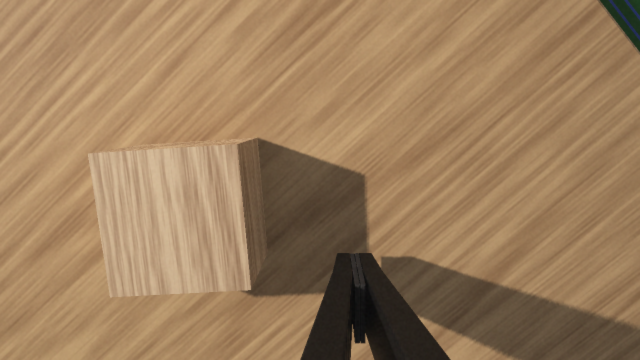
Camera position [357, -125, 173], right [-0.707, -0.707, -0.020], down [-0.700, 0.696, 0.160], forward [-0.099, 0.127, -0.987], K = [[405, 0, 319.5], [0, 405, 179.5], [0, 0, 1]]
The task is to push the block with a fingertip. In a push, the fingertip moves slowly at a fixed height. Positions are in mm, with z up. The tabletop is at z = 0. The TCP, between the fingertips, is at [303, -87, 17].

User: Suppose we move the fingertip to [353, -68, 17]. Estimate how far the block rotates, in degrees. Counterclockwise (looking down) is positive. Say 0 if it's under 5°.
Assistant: 0

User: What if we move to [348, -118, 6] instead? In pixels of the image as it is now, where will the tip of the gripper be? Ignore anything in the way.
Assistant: [330, 142]

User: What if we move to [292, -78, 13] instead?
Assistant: [357, 304]
